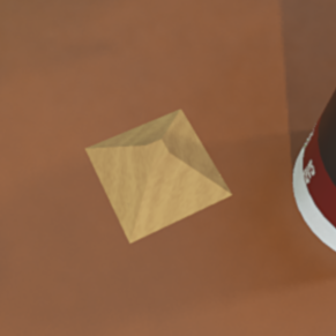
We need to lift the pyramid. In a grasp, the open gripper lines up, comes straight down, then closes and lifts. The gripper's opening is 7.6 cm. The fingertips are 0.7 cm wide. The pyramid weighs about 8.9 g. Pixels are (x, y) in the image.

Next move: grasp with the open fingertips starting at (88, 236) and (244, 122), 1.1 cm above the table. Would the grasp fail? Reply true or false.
true
